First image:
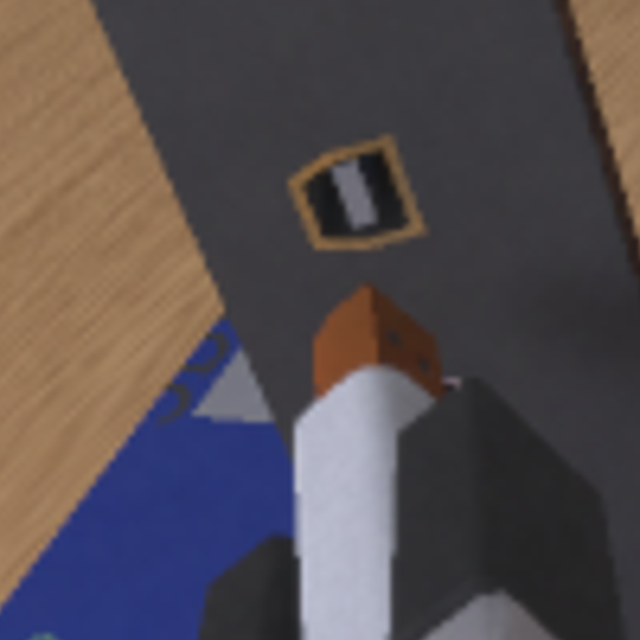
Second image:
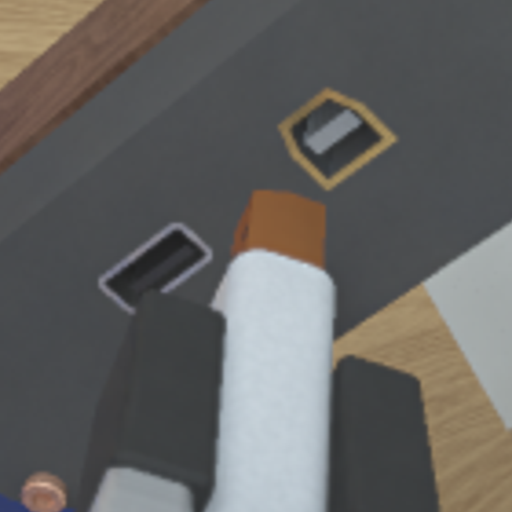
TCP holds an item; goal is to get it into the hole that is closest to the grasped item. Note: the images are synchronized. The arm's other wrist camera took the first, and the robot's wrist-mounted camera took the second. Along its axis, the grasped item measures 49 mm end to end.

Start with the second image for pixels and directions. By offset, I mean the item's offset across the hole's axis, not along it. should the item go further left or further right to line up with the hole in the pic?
further right
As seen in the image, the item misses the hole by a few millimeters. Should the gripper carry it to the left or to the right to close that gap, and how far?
To the right, 4 mm
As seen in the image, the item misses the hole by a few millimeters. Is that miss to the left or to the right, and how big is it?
To the left, 4 mm
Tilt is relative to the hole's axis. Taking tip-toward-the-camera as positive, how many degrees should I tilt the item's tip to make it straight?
-1.9 degrees
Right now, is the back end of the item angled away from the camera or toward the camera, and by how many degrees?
Away from the camera, 1.9 degrees
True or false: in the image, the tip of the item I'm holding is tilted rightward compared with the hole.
False
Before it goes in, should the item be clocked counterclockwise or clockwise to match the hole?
clockwise
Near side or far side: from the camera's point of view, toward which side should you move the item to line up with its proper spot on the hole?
Near side
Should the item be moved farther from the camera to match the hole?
No
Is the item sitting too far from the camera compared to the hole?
Yes
